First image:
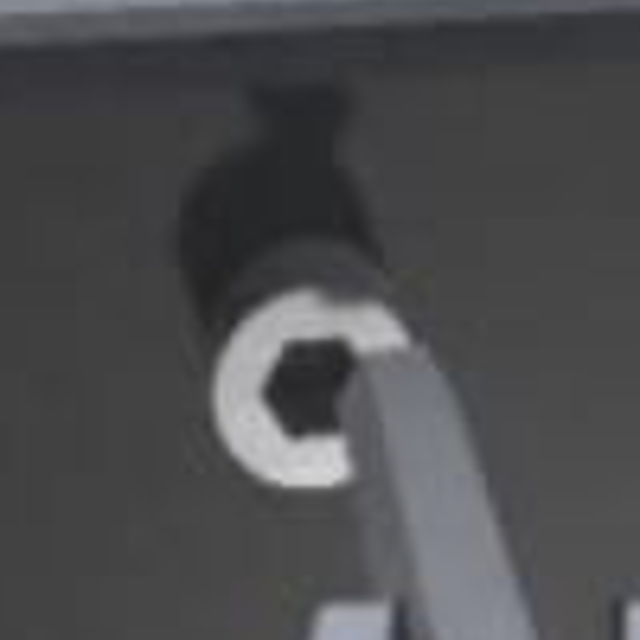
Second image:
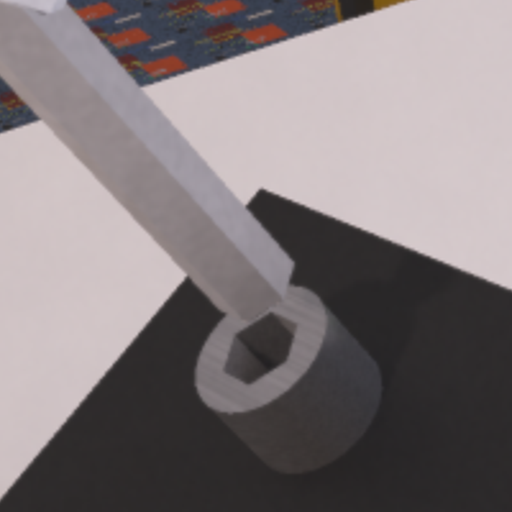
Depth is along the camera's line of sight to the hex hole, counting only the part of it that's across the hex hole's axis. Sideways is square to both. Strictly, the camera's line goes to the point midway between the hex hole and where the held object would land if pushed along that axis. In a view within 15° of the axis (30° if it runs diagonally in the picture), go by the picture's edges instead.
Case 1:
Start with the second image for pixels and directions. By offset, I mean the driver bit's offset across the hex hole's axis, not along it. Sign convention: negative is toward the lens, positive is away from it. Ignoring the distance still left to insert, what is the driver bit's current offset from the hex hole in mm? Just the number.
-3.7

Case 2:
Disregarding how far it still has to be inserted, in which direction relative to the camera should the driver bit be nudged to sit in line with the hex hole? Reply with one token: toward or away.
away

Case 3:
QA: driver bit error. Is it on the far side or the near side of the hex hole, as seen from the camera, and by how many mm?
Near side, 3.7 mm

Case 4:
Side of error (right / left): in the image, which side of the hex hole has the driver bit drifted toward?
Right
